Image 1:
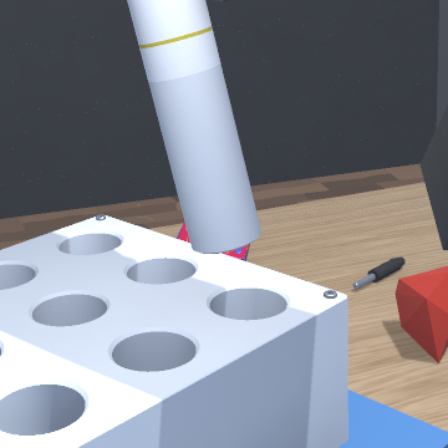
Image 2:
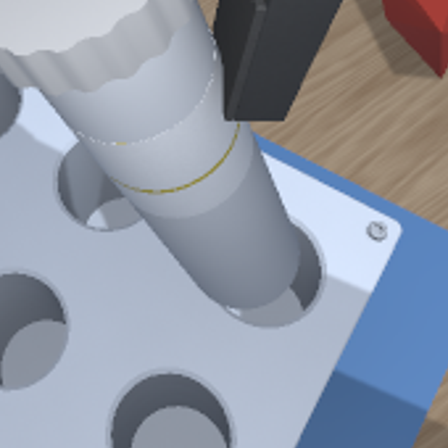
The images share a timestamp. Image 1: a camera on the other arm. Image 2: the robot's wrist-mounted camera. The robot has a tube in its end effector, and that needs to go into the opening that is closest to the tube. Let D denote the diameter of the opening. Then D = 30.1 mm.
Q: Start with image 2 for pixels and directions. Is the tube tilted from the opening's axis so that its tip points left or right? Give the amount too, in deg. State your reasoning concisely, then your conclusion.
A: Tip at (243, 254)
50 mm back along its center line: (198, 179)
If it were straight, that would be at (249, 180)
The difference has a component of 50.2 px left
At about 5.13 px/mm, that's 50.2 / 5.13 = 9.8 mm
Its top leans asin(9.8 / 50) = 11° that way, so its tip points right
=> 11 deg right

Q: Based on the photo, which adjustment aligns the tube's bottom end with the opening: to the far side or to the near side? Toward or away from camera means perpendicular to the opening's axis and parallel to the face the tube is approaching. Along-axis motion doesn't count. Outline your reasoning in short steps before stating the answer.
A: Image 2: tip at (243, 254), opening at (263, 265)
Image 1: tip at (226, 241), opening at (248, 301)
Let g be the gap along the axis, d the offset away from image 2's camera, and s the offset to the right in image 2
s ≈ -5.4 mm
In image 2 it looks 1.7 mm out along the axis: 0.27 g + 0.96 d + 0.04 s = 1.7
In image 1 it looks 22.5 mm out along the axis: 0.9 g + 0.4 d - 0.16 s = 22.5
Solving: g = 26.5 mm, d = -5.4 mm
=> far side

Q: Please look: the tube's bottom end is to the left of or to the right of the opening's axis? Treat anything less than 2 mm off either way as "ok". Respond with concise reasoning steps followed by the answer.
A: Tip at (243, 254), opening at (263, 265)
Gap along the axis ≈ 26.4 mm
Pushed straight in, it lands at (241, 282)
Its miss has a component of 20.8 px left
Scale that way ≈ 3.83 px/mm
Offset = 20.8 / 3.83 = 5.4 mm
=> left
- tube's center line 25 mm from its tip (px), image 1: (211, 179)
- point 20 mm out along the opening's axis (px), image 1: (246, 253)
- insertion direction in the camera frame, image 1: [0.08, 0.96, 0.27]
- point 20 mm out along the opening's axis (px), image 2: (267, 243)
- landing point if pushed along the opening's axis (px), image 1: (229, 304)

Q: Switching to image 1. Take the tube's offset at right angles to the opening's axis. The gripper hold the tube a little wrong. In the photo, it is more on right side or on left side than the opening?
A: Left side

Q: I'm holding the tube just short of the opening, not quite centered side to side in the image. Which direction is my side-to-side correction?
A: Rightward.

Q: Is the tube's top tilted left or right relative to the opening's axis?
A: left

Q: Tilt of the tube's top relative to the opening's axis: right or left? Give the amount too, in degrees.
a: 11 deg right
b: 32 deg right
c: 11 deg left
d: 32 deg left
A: c
